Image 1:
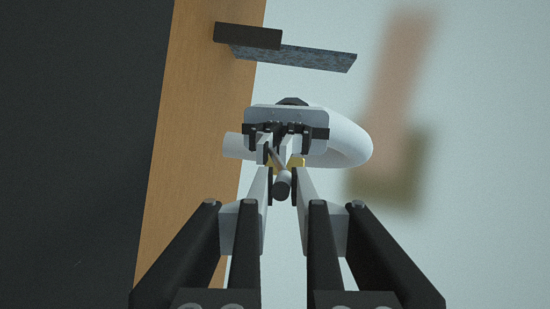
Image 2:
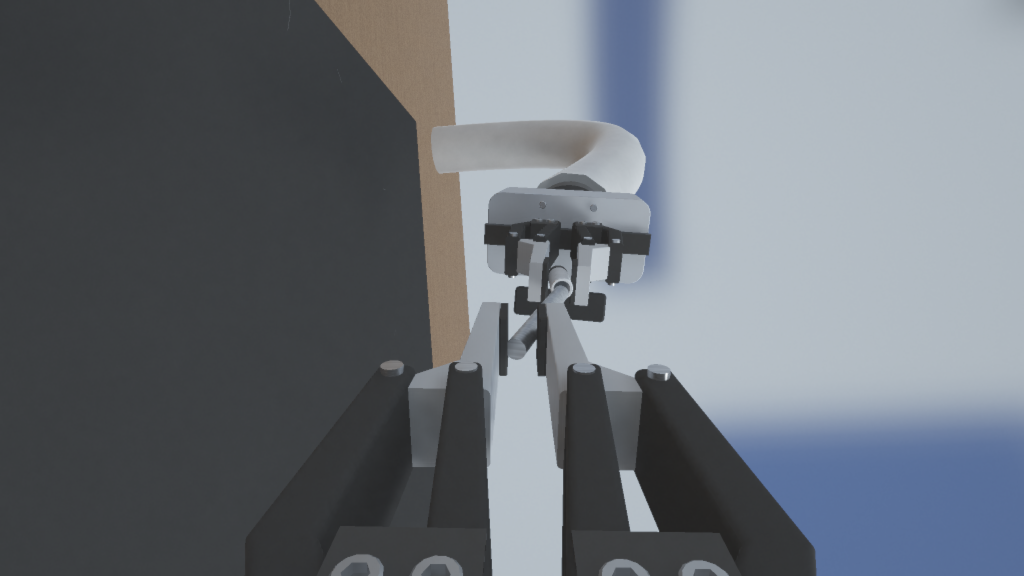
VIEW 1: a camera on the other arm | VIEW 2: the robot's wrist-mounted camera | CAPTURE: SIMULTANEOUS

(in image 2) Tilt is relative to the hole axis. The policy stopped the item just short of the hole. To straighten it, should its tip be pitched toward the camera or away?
Its tip should be pitched toward the camera.
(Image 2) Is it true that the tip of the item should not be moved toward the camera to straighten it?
No
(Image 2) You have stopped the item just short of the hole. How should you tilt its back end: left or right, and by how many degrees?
Right, 15°
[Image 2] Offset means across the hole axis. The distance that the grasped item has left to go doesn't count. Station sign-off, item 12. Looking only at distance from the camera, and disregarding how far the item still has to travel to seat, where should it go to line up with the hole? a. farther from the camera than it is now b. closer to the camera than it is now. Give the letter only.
a
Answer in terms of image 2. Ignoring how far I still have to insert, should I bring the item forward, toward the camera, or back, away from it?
I should bring it back.
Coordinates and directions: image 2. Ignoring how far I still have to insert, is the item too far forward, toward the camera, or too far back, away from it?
It's too far forward.
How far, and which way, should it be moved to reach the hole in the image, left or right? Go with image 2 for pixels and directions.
0.8 mm right
